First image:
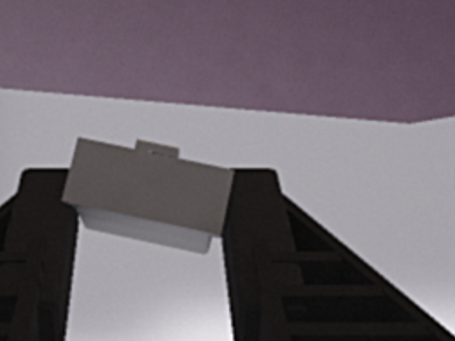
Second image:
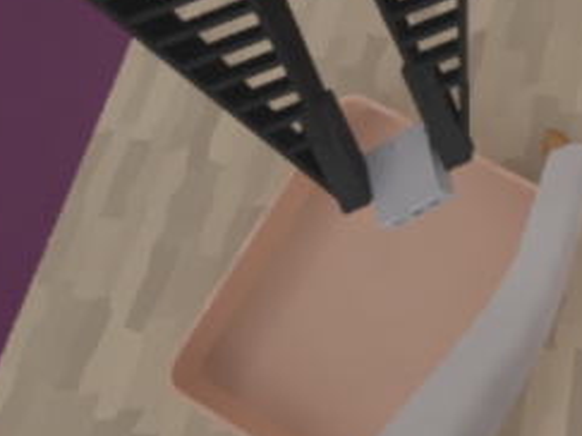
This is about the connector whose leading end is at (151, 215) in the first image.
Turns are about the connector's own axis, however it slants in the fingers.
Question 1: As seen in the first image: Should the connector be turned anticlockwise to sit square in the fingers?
Yes

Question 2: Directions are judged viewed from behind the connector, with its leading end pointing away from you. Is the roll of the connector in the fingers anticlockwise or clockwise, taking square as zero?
Clockwise

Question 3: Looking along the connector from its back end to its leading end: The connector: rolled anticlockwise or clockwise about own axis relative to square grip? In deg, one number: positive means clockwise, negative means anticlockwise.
13

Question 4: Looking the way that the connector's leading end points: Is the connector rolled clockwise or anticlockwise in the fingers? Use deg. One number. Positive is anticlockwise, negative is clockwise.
-13
